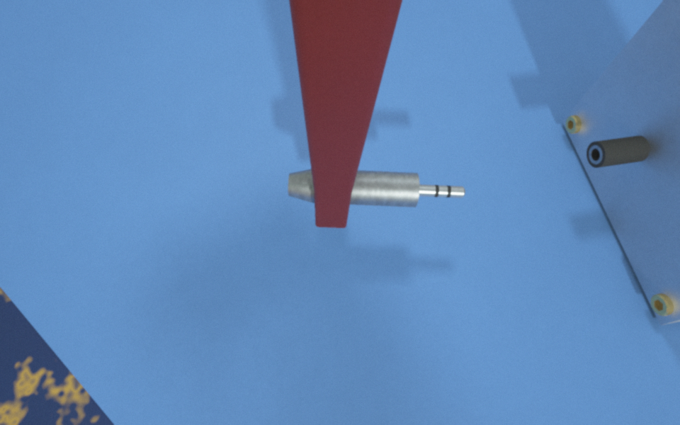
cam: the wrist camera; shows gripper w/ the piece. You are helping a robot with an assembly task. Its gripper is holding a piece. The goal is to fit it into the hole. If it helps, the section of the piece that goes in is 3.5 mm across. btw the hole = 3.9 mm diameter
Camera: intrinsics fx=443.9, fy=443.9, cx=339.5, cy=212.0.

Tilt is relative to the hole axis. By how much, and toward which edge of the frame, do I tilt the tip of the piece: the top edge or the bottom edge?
11° toward the top edge

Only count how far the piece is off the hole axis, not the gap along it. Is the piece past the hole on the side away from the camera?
No

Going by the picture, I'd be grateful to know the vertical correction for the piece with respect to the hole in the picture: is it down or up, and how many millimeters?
Up, 6 mm

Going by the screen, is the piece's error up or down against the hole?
The error is down on the screen.

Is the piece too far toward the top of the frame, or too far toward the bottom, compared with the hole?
Too far toward the bottom

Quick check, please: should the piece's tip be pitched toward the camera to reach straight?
No
